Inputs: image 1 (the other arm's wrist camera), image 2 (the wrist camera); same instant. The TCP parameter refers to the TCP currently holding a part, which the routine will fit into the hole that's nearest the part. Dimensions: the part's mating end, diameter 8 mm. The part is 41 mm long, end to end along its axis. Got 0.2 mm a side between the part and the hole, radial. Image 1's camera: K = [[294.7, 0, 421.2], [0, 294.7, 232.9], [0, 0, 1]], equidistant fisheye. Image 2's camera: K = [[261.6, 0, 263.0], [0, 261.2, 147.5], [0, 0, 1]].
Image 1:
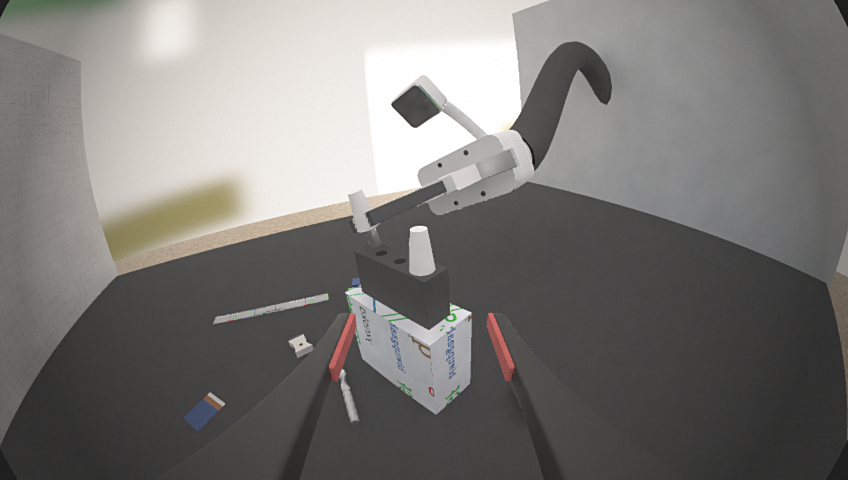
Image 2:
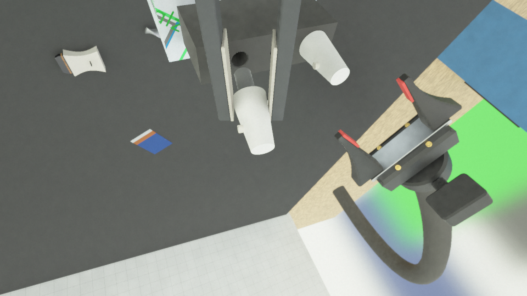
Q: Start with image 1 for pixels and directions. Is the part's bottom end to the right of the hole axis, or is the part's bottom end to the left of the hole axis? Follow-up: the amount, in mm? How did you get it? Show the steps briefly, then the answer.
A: Tip at (376, 245), hole at (381, 253)
Gap along the axis ≈ 6.6 mm
Pushed straight in, it lands at (377, 253)
Its miss has a component of 3.8 px to the left
Scale that way ≈ 1.41 px/mm
Offset = 3.8 / 1.41 = 2.7 mm
=> left, 2.7 mm
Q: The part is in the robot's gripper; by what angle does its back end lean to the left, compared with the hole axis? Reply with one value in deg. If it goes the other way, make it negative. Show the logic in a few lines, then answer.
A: Tip at (376, 245)
30 mm back along its center line: (360, 205)
If it were straight, that would be at (369, 203)
The difference has a component of 10.0 px to the left
At about 1.5 px/mm, that's 10.0 / 1.5 = 6.7 mm
Its back end leans asin(6.7 / 30) = 13° that way, so its tip points to the right
=> +13
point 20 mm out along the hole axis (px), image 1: (377, 226)
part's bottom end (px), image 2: (242, 72)
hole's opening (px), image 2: (239, 59)
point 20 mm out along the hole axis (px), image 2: (255, 87)
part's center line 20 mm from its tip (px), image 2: (251, 107)
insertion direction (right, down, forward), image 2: [-0.40, -0.77, 0.49]
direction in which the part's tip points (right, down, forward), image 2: [-0.24, -0.89, 0.38]
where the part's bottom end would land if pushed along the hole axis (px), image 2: (237, 64)
